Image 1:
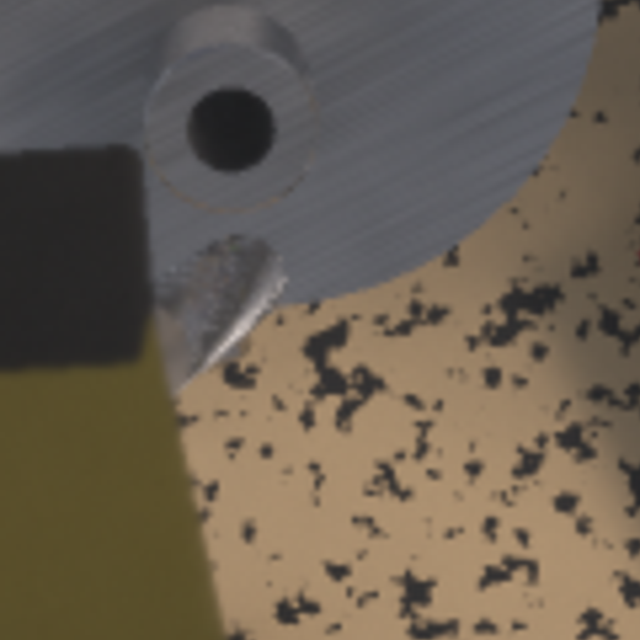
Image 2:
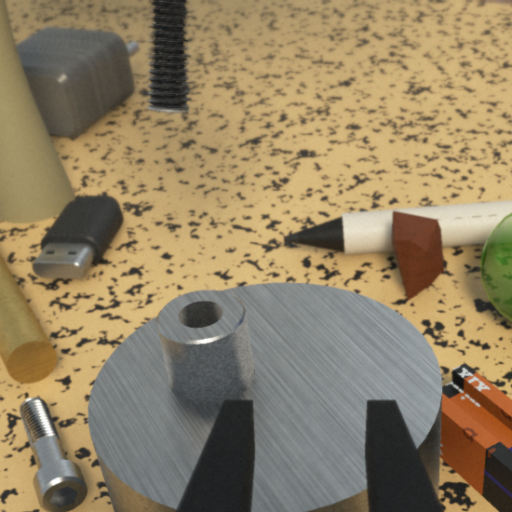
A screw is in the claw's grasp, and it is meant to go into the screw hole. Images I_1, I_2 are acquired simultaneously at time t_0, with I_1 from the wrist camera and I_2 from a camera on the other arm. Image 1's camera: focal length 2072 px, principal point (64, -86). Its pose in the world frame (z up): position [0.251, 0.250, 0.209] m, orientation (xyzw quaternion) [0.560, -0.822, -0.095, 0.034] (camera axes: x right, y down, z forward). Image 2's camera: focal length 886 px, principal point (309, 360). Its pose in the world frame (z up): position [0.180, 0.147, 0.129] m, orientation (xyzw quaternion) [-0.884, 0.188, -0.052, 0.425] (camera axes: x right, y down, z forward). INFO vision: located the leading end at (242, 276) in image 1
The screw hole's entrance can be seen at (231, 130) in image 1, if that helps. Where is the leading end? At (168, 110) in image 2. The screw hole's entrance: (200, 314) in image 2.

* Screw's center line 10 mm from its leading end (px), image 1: (198, 310)
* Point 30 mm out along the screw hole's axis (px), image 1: (243, 260)
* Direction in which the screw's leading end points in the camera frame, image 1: [0.35, -0.05, 0.93]
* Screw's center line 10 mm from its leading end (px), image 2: (169, 33)
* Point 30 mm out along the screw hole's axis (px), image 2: (169, 143)
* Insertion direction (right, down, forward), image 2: [0.07, 0.77, 0.63]
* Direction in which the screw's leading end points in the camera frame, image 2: [-0.07, 0.93, 0.36]
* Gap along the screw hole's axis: 34.8 mm
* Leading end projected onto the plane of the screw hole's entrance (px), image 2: (204, 313)
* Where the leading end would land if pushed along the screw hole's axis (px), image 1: (228, 122)
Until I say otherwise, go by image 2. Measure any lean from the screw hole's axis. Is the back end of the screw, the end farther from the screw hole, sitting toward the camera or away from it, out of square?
Away from it
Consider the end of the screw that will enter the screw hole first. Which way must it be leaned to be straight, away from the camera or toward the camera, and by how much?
Away from the camera, 16°
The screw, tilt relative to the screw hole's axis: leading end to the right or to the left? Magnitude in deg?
Left, 11 degrees
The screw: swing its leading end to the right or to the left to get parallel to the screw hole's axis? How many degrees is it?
Right, 11 degrees
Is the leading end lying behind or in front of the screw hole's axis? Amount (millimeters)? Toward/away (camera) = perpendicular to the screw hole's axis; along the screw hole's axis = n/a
Behind, 0.1 mm
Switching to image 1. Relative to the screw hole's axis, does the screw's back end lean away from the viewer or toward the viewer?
Toward
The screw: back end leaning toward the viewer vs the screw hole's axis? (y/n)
Yes
